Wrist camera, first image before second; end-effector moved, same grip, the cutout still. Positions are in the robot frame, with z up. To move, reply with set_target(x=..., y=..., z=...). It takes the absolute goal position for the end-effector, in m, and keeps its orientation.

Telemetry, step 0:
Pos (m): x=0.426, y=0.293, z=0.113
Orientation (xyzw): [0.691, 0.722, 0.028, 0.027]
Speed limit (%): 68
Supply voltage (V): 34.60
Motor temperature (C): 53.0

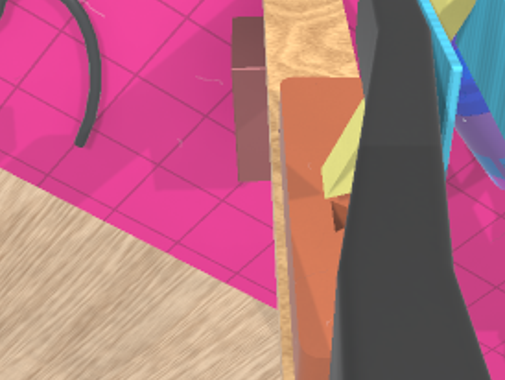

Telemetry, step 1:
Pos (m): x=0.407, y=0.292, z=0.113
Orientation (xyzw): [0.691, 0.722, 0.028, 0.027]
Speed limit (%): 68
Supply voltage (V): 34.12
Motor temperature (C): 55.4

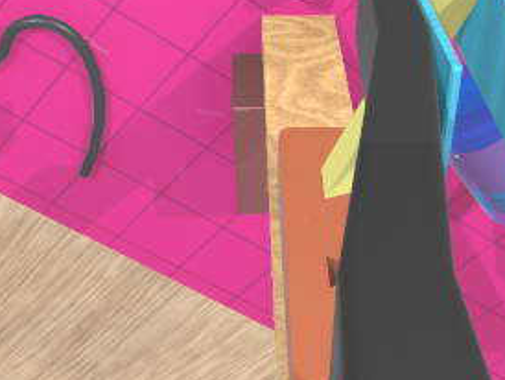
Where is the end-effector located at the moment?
x=0.407, y=0.292, z=0.113
